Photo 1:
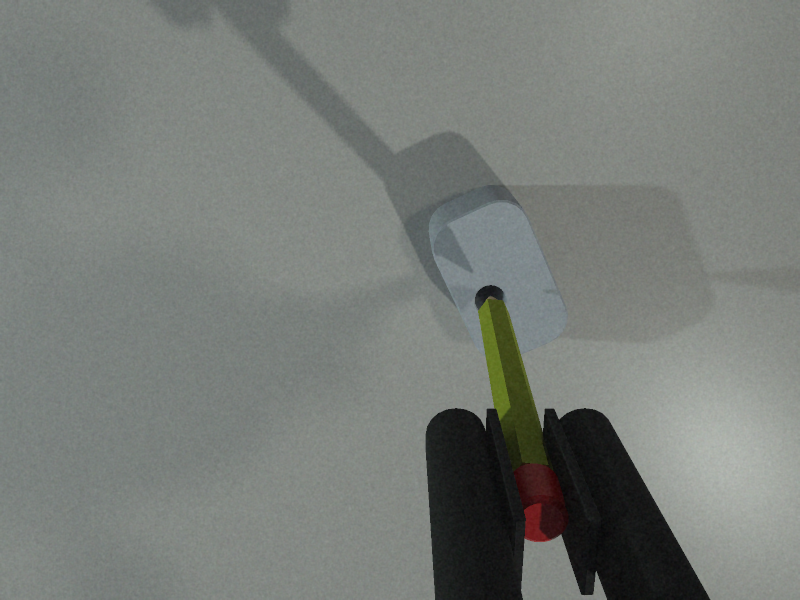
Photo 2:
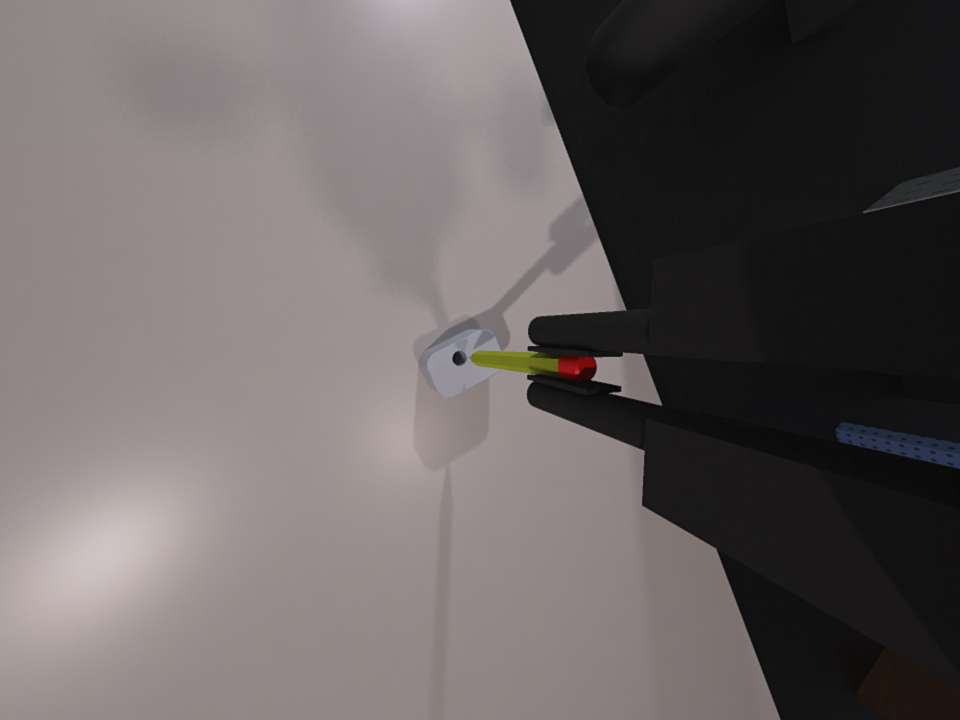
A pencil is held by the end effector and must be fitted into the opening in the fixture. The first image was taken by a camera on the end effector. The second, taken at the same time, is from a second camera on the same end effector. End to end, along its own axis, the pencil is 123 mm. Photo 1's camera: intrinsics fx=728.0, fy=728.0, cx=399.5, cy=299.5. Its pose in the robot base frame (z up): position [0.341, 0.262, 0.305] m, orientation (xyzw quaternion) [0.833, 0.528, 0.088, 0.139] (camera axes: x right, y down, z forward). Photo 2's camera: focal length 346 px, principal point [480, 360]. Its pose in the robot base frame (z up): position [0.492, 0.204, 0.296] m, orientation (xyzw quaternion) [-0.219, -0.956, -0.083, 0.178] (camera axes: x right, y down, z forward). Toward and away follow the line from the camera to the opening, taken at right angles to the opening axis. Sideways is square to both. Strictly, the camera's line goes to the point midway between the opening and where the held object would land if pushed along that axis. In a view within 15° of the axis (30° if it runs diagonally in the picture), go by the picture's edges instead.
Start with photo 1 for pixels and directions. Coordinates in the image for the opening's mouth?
[490, 300]
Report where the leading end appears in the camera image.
[490, 297]
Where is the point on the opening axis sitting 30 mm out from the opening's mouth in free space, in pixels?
[501, 331]
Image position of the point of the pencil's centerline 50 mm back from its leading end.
[503, 357]
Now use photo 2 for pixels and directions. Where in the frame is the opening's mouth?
[459, 358]
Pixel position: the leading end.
[469, 357]
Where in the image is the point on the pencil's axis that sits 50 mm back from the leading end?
[501, 360]
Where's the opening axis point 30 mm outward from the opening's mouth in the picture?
[475, 362]
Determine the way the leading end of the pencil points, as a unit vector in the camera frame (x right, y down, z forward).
[-0.37, -0.04, 0.93]
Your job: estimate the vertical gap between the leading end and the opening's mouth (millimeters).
9 mm
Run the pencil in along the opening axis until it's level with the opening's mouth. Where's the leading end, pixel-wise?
[465, 356]
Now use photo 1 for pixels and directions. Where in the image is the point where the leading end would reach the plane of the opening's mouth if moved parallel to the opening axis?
[487, 288]
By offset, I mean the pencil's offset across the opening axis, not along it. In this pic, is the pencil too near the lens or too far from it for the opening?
Too near
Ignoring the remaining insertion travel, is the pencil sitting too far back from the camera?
No.
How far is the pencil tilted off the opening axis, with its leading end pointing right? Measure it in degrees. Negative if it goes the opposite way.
2
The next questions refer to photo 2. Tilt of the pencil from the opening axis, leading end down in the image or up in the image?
down
